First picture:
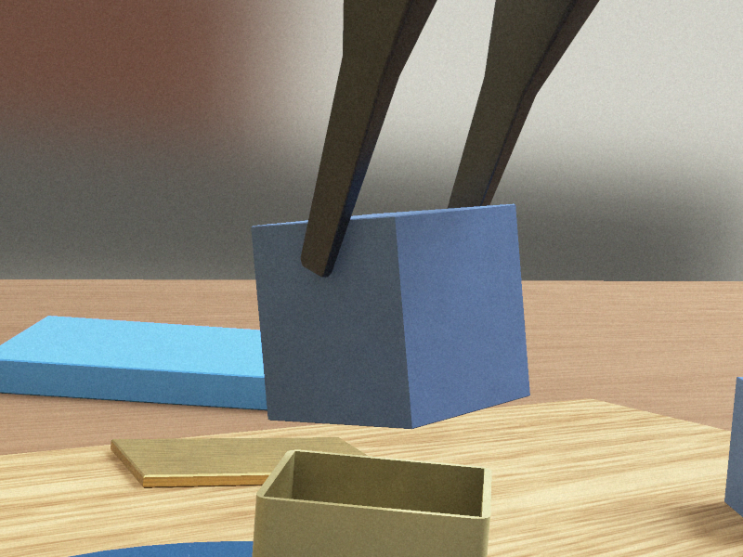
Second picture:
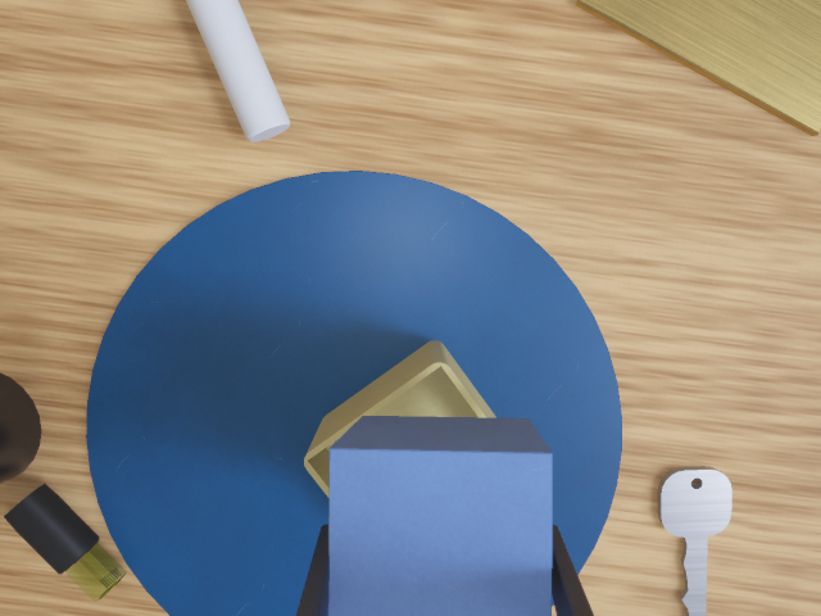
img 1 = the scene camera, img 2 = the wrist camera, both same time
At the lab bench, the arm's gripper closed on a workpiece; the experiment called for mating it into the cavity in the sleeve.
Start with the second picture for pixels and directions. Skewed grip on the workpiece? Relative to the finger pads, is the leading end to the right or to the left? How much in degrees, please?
Right, 4 degrees

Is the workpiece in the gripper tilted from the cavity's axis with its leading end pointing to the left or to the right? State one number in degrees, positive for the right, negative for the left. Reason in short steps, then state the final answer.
Leading end at [444, 499]
30 mm back along its center line: [441, 537]
If it were straight, that would be at [451, 555]
The difference has a component of 9.0 px to the left
At about 4.6 px/mm, that's 9.0 / 4.6 = 2.0 mm
Its rear end leans asin(2.0 / 30) = 4° that way, so its leading end points to the right
Answer: +4

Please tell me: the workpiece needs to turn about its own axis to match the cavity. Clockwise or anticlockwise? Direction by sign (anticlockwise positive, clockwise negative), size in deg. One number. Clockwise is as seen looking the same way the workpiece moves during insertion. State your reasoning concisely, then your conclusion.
Across its leading end, its midline runs from [362, 497] to [528, 501]
Matched to the cavity, that would run from [377, 545] to [512, 452]
So it's rolled about 36° clockwise
Answer: +36

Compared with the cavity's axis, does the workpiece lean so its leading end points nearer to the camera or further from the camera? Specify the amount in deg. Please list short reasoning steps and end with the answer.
Leading end at [444, 499]
30 mm back along its center line: [441, 537]
If it were straight, that would be at [451, 555]
The difference has a component of 18.8 px nearer to the camera
At about 4.34 px/mm, that's 18.8 / 4.34 = 4.3 mm
Its rear end leans asin(4.3 / 30) = 8° that way, so its leading end points further from the camera
Answer: Further, 8 degrees

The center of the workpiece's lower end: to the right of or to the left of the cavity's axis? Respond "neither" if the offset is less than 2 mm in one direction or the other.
Right
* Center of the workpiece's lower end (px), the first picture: [399, 408]
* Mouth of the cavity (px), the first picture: [381, 481]
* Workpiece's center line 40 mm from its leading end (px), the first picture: [385, 236]
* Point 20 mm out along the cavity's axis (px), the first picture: [387, 395]
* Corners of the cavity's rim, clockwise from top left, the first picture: [295, 450], [484, 468], [481, 517], [263, 496]
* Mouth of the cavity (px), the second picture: [422, 478]
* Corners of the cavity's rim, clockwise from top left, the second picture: [307, 460], [440, 366], [535, 495], [404, 585]
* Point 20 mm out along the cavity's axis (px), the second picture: [423, 507]
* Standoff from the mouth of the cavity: 16.5 mm
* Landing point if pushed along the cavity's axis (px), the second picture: [441, 476]
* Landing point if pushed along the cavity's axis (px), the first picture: [394, 477]

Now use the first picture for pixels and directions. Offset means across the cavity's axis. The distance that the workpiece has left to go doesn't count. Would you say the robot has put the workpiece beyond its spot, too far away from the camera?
Yes
